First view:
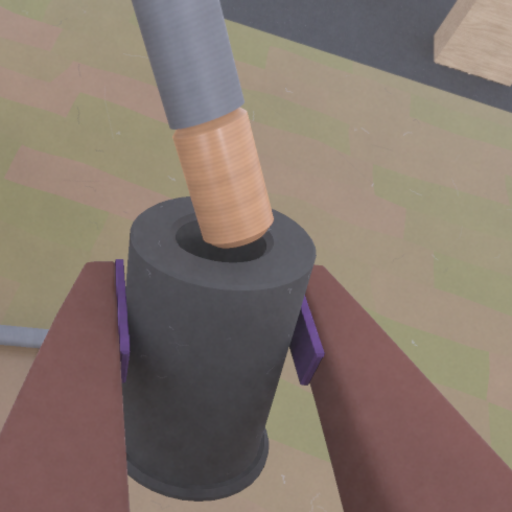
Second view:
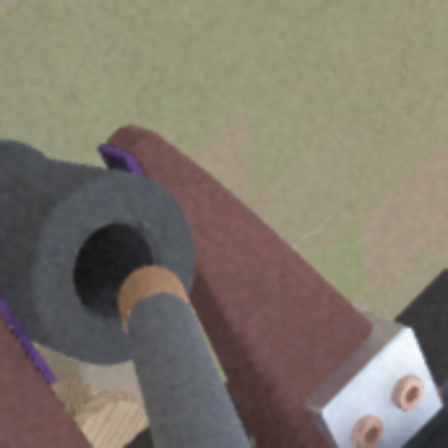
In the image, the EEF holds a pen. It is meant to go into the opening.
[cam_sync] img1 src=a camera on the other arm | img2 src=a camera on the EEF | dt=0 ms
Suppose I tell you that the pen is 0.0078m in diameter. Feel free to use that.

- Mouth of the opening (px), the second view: [116, 271]
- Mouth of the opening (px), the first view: [221, 235]
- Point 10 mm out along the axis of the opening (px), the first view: [236, 155]
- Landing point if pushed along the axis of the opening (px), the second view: [140, 295]
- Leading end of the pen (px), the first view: [239, 236]
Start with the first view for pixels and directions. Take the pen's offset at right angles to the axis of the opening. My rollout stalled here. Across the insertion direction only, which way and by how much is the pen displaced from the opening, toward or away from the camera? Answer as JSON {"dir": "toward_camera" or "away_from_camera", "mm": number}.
{"dir": "toward_camera", "mm": 4.0}
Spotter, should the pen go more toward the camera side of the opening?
No
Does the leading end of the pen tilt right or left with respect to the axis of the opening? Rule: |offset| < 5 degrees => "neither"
Right
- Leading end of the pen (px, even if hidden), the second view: [150, 298]
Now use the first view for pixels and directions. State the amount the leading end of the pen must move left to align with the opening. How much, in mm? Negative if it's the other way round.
2.0
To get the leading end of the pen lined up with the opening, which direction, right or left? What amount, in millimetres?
Left, 2.0 mm
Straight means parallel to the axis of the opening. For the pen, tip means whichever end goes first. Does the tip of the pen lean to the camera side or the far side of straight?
It leans to the camera side, by 6°.
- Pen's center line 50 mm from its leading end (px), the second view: [195, 431]
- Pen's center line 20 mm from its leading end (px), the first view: [189, 54]
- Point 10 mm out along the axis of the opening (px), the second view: [158, 283]
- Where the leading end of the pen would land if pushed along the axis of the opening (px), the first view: [236, 254]
